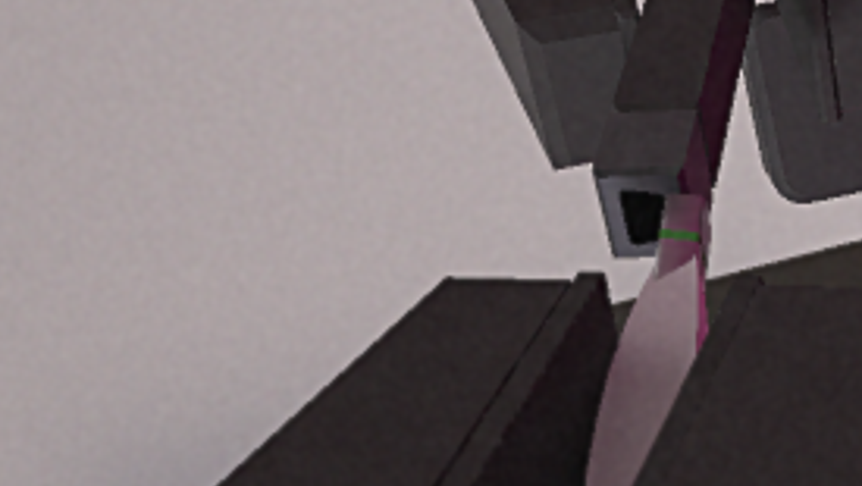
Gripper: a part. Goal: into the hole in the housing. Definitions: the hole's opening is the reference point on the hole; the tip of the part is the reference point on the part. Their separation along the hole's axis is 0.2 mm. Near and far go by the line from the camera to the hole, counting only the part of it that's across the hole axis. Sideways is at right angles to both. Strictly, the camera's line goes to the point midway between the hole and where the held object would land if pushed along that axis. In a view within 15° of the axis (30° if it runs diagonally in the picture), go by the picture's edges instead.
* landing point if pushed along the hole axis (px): (690, 212)
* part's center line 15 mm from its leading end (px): (664, 392)
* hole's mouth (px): (646, 217)
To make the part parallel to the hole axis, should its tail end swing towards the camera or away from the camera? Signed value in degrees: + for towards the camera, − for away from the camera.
1
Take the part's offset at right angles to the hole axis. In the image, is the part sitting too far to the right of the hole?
Yes
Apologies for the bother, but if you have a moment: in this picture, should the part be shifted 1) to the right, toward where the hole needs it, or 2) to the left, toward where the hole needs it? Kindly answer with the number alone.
2
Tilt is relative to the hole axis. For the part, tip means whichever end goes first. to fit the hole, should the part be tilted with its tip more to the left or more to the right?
right
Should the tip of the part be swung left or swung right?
It should be swung right.
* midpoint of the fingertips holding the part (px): (687, 366)
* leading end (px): (690, 215)
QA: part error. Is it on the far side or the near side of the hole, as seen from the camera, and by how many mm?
Near side, 1.0 mm
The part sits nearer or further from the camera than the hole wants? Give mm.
Nearer, 1.0 mm.
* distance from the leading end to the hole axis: 2.7 mm
